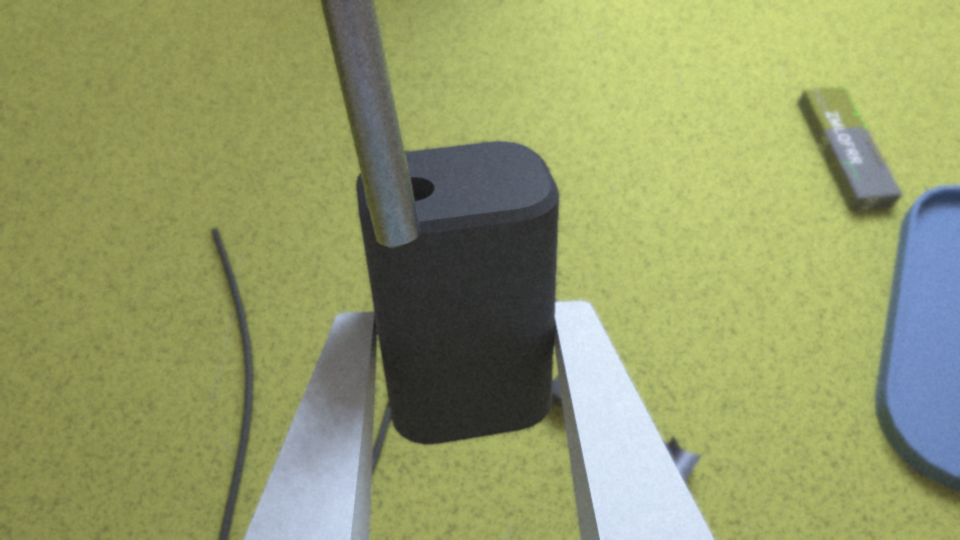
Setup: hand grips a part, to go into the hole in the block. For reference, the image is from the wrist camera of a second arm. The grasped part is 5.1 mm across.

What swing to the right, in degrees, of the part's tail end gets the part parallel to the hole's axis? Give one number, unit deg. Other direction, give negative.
+5
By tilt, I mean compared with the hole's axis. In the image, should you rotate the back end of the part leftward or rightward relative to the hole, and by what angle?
Rightward, 5°
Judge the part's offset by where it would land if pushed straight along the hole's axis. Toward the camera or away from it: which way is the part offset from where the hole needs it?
Toward
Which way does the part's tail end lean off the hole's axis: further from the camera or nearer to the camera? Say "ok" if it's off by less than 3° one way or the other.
Further
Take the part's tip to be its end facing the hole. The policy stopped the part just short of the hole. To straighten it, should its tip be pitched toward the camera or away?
Its tip should be pitched away from the camera.
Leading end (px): (399, 238)
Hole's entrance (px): (411, 189)
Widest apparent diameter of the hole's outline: 46 px
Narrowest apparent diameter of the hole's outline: 24 px
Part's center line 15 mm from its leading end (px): (371, 112)
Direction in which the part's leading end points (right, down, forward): [0.13, 0.84, 0.53]
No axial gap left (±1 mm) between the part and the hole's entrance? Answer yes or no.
Yes
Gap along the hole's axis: 0.4 mm
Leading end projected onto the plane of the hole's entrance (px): (399, 241)
